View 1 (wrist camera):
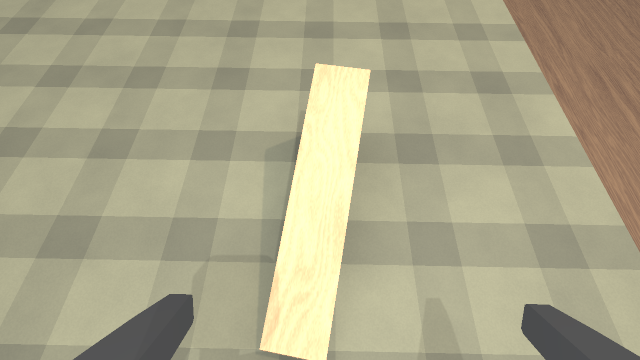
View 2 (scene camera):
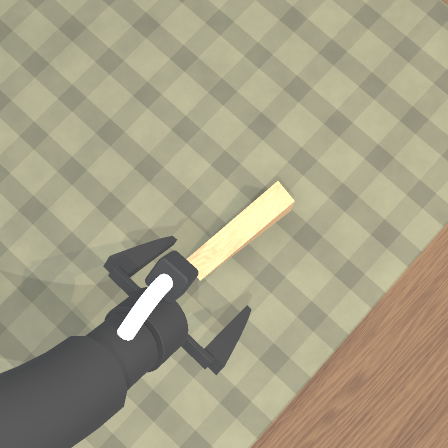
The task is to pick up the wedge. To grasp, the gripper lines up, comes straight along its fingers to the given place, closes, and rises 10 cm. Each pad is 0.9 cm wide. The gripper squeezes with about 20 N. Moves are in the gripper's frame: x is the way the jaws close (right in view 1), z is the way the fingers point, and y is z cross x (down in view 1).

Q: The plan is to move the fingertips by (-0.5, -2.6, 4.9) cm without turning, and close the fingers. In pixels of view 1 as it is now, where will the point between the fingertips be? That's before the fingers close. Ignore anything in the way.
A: (336, 182)

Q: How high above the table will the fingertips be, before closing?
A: 3.4 cm

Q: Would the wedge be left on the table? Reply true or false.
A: true

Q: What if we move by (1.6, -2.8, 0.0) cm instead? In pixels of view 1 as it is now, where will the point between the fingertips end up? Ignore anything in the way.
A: (422, 216)

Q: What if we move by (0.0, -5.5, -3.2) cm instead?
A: (392, 101)

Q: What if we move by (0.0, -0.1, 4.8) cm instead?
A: (346, 241)

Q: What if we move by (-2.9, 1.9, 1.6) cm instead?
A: (262, 332)

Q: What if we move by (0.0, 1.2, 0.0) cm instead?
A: (354, 348)

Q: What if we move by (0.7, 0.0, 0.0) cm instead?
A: (381, 312)

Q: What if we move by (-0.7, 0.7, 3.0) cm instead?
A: (330, 281)

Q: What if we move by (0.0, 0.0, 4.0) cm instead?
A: (347, 252)
